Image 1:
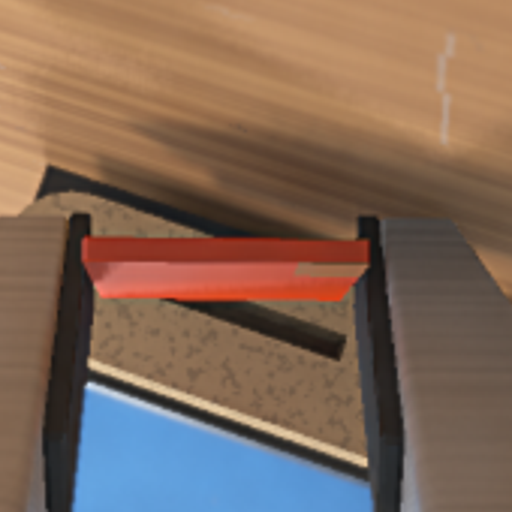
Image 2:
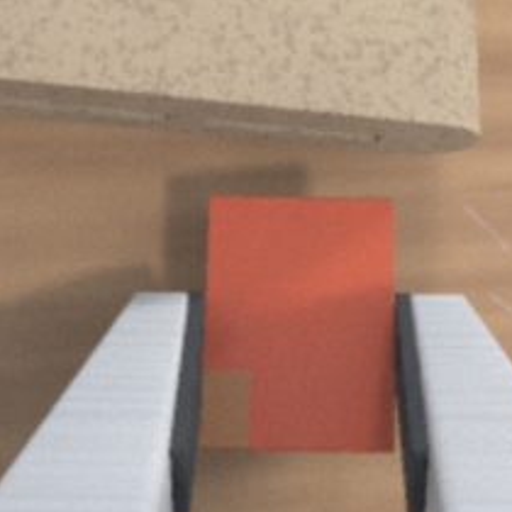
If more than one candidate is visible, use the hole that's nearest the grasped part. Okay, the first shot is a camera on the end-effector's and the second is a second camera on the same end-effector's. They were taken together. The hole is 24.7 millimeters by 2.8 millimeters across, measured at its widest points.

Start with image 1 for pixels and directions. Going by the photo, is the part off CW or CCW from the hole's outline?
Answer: It's off 19° CCW.

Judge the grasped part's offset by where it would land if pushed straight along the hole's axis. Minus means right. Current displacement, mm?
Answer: 1 mm

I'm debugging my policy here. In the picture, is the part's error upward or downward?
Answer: Upward
